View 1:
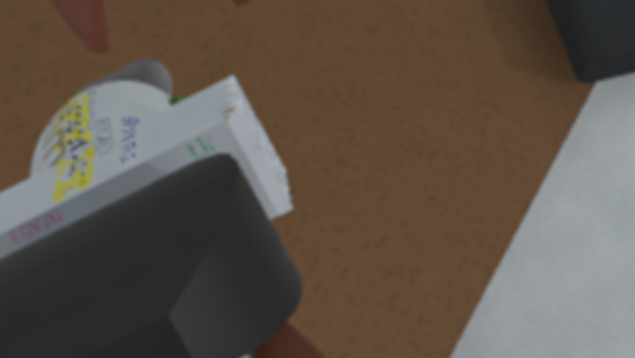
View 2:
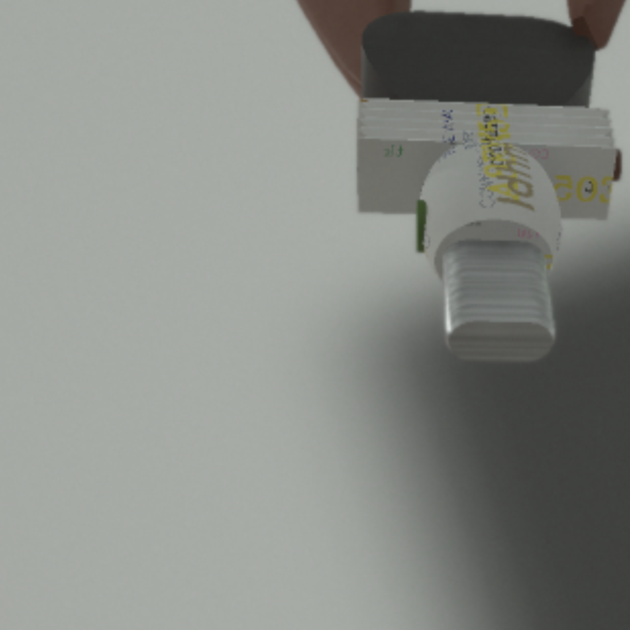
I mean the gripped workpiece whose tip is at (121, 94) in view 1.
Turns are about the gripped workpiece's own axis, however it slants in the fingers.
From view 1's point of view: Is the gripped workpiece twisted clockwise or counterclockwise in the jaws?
counterclockwise

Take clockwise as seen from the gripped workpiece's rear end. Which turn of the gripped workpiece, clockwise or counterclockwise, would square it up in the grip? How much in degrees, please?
28.0 degrees clockwise
